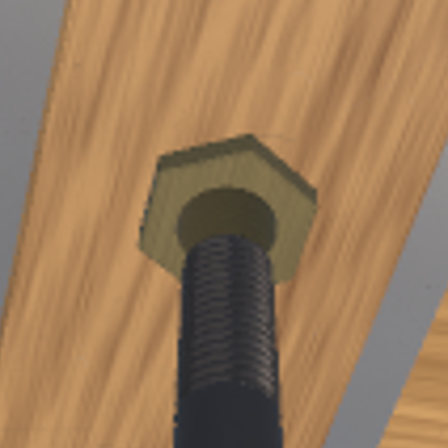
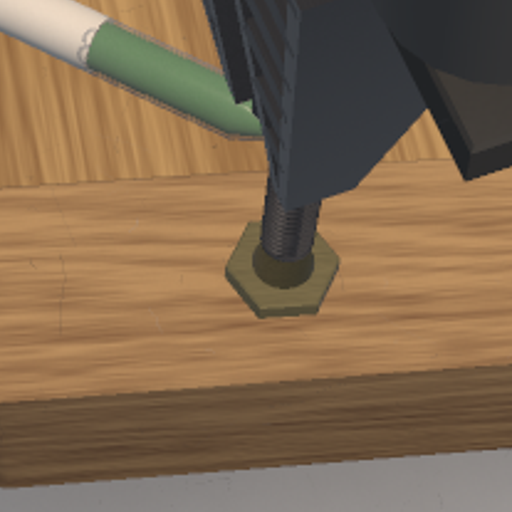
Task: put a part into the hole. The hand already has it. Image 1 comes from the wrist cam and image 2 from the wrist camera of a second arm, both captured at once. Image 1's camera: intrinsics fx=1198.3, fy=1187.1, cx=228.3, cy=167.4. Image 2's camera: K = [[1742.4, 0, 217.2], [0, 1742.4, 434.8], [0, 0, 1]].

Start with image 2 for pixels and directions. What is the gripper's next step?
It's lined up and straight, so slide it straight in.
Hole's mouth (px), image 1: x=226, y=229
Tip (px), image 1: x=227, y=269
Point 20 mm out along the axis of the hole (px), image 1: x=226, y=340
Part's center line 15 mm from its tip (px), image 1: x=227, y=358
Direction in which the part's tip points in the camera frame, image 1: [0.00, -0.51, 0.86]
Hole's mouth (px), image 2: x=283, y=261
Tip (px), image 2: x=286, y=239
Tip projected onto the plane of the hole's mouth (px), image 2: x=283, y=261
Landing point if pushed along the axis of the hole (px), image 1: x=227, y=229
